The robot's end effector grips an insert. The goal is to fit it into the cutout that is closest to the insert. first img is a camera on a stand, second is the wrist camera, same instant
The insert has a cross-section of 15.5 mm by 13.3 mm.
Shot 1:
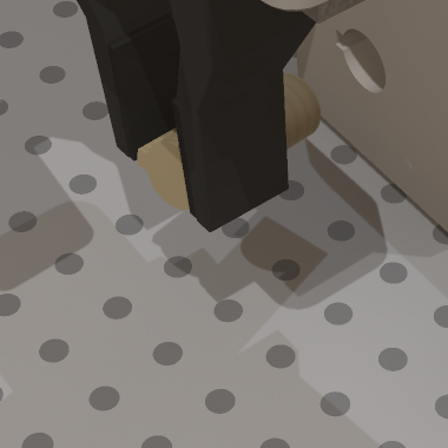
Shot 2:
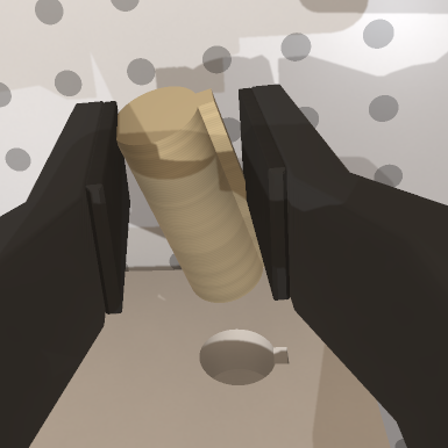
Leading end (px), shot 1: (293, 105)
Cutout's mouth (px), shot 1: (363, 61)
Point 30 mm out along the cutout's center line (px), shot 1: (242, 125)
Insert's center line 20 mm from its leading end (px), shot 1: (228, 144)
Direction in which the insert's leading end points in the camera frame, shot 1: [0.56, -0.46, 0.69]
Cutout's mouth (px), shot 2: (237, 355)
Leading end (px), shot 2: (225, 270)
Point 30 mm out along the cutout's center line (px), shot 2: (227, 214)
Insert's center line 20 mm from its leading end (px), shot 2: (188, 189)
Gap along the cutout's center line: 18.4 mm
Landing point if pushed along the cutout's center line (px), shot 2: (231, 353)
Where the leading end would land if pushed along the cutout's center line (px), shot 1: (366, 66)
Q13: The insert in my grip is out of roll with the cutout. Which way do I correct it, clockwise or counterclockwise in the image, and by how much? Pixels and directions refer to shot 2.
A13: Clockwise, by 6°.
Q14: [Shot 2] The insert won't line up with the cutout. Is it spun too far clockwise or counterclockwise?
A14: It's spun 6° too far counterclockwise.
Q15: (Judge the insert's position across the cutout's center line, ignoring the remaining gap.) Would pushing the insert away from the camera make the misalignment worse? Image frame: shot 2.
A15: Yes
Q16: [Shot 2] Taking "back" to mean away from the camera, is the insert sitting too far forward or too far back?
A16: too far back
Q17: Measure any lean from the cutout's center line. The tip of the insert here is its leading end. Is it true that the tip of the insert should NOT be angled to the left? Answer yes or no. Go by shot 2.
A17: no
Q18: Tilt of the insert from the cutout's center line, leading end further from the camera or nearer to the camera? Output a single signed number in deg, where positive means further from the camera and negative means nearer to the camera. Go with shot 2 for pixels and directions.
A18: 13
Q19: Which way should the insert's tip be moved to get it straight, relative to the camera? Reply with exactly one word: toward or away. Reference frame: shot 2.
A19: toward
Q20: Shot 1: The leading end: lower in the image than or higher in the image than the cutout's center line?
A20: Lower
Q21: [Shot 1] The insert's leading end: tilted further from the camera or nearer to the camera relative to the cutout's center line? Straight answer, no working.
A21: Further
